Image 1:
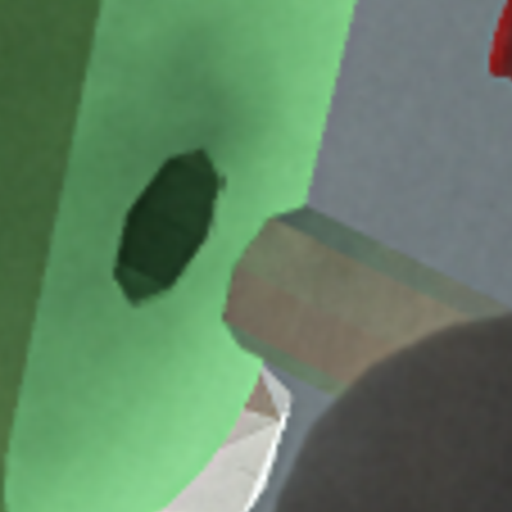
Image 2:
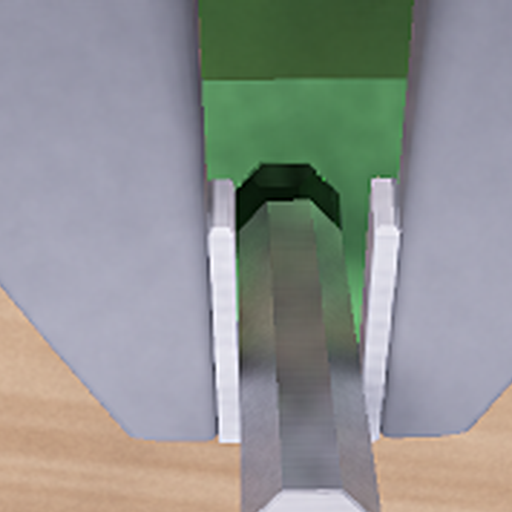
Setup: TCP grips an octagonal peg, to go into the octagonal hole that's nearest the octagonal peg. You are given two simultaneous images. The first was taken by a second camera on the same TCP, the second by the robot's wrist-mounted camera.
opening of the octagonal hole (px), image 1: (170, 227)
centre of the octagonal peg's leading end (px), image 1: (268, 274)
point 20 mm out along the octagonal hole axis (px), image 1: (461, 375)
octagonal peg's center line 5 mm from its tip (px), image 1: (341, 311)
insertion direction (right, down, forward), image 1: [-0.84, -0.42, 0.33]
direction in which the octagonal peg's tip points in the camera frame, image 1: [-0.84, -0.43, 0.33]
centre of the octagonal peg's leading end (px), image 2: (289, 251)
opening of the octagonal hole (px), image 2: (284, 220)
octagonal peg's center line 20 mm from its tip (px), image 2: (297, 358)
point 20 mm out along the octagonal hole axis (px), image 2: (291, 319)
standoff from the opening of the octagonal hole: 7.0 mm
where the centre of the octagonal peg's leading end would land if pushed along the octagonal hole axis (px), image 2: (287, 219)
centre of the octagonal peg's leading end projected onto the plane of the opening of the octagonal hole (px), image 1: (170, 224)

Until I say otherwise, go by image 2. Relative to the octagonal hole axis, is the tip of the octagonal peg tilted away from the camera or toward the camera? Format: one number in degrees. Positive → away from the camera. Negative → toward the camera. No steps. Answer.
0
